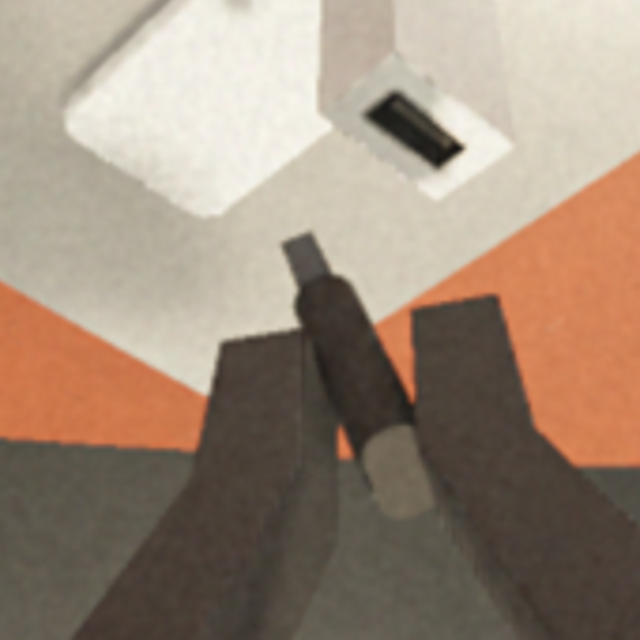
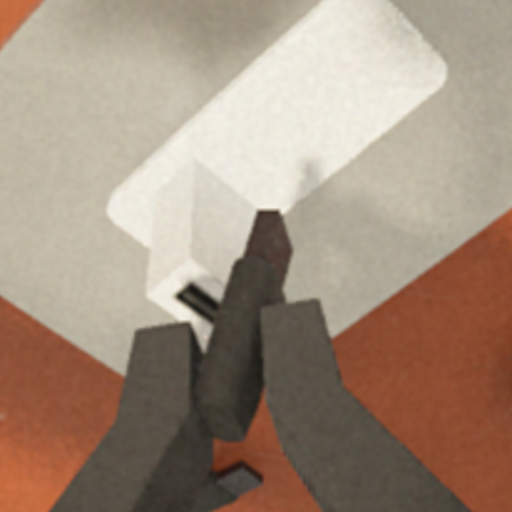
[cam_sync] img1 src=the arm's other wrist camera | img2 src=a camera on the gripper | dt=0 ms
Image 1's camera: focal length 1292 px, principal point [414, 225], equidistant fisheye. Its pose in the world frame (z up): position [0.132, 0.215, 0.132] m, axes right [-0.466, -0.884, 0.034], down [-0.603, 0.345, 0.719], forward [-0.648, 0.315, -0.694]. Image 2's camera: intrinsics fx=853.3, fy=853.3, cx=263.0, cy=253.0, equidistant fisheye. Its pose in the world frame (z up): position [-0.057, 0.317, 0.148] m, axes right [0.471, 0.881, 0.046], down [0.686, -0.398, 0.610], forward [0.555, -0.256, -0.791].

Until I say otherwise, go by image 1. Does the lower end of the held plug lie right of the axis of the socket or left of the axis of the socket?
left
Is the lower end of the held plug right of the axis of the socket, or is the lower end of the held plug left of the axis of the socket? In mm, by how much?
left, 13.4 mm
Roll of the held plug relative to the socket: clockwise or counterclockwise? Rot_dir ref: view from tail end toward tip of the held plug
clockwise
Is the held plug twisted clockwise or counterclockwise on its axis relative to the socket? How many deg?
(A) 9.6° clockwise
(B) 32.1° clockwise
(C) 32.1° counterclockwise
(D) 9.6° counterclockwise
B
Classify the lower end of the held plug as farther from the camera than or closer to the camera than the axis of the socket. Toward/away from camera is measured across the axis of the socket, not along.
farther
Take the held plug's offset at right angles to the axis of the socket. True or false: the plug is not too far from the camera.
False
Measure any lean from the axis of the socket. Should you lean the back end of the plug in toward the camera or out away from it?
away
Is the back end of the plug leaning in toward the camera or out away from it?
toward
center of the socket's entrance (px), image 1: [417, 131]
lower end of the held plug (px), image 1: [308, 272]
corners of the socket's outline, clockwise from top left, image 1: [362, 115], [395, 90], [470, 148], [437, 170]
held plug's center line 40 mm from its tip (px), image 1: [401, 472]
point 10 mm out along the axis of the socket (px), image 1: [420, 191]
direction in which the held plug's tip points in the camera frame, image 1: [-0.30, -0.49, 0.82]
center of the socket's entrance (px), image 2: [205, 306]
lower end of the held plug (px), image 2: [275, 229]
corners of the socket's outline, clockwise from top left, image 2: [173, 296], [191, 281], [237, 315], [219, 329]
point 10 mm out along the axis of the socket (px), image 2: [205, 340]
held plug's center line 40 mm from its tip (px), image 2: [219, 422]
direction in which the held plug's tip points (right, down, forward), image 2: [0.23, -0.77, 0.59]
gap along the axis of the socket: 3.1 mm
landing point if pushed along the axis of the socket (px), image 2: [274, 219]
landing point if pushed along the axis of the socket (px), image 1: [309, 254]
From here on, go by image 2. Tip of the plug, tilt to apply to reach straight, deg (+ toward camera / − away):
-15.0°
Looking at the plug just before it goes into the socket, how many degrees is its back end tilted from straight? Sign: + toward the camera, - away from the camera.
-15.0°
